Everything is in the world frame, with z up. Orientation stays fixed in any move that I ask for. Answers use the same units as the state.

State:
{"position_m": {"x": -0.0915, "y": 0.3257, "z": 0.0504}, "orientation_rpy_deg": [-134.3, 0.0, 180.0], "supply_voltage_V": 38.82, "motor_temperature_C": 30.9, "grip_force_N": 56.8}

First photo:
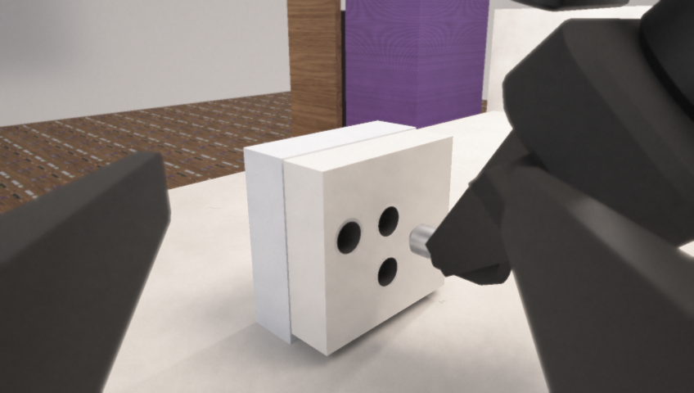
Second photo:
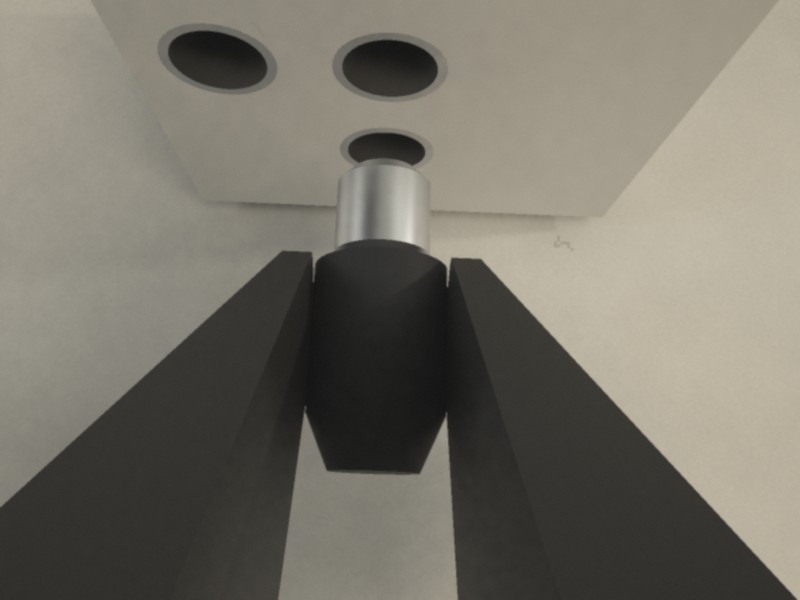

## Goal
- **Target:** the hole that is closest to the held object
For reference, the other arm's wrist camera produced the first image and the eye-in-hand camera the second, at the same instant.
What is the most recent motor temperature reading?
30.9 C
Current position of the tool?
{"x": -0.0915, "y": 0.3257, "z": 0.0504}
